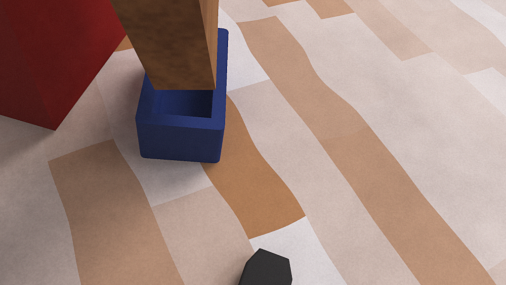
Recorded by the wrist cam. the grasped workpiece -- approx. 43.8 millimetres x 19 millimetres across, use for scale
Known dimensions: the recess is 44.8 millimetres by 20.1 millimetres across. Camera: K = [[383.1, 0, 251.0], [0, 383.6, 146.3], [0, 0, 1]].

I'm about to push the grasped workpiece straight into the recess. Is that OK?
No. Swing the grasped workpiece's tail end 10° right and 17° away from the camera, pivoting on its tip. Shift the grasped workpiece 1.4 mm away from the camera. Then push it straight in.

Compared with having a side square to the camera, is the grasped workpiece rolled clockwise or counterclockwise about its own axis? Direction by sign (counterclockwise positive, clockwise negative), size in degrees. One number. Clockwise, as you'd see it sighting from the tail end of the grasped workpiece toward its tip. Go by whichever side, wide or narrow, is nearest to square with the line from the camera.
-15
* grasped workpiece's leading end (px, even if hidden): (189, 31)
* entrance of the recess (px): (187, 69)
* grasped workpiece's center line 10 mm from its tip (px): (184, 11)
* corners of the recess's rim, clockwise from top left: (167, 29), (216, 34), (211, 118), (151, 112)
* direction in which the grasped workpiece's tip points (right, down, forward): [0.00, 0.33, 0.94]
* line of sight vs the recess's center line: 47°

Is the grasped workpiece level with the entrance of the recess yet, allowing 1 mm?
no
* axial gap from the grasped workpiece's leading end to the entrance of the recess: 18.2 mm
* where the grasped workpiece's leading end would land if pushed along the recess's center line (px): (188, 72)
